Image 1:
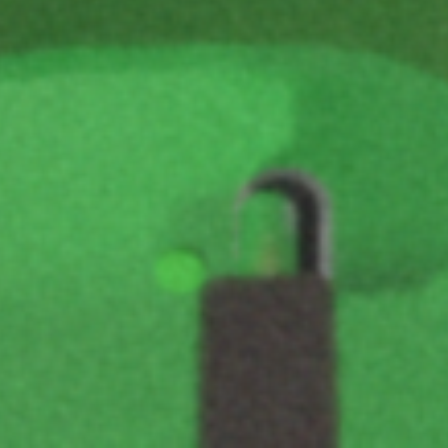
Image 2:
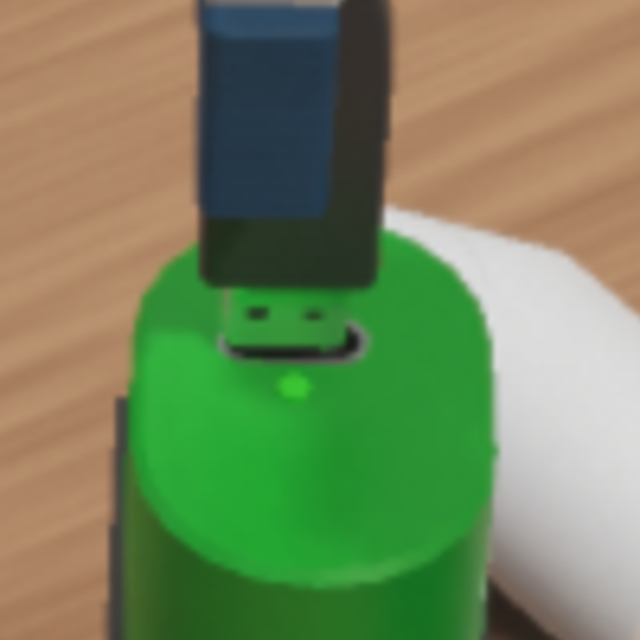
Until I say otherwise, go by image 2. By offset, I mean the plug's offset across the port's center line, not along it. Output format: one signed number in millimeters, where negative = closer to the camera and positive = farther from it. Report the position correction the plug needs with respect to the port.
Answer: 0.8
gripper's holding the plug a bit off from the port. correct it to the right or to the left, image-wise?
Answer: to the right
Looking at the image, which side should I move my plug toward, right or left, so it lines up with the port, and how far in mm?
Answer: Right, 0.7 mm
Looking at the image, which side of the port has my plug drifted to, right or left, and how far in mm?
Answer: Left, 0.7 mm
